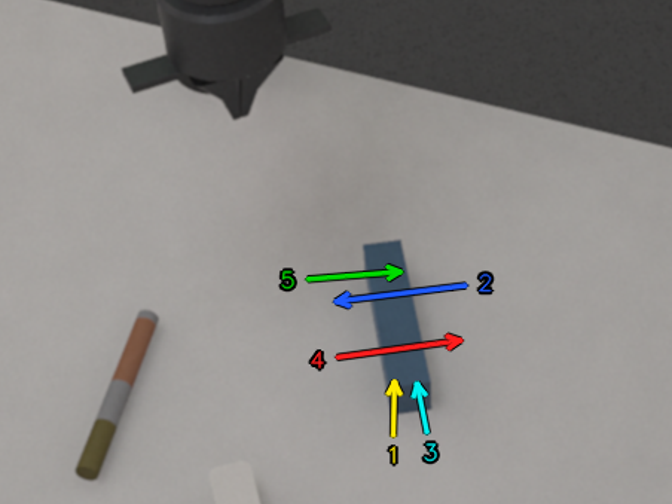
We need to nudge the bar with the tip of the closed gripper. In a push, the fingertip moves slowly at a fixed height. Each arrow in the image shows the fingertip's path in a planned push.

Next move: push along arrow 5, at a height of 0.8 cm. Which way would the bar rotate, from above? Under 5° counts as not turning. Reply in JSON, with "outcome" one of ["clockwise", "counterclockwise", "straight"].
{"outcome": "clockwise"}
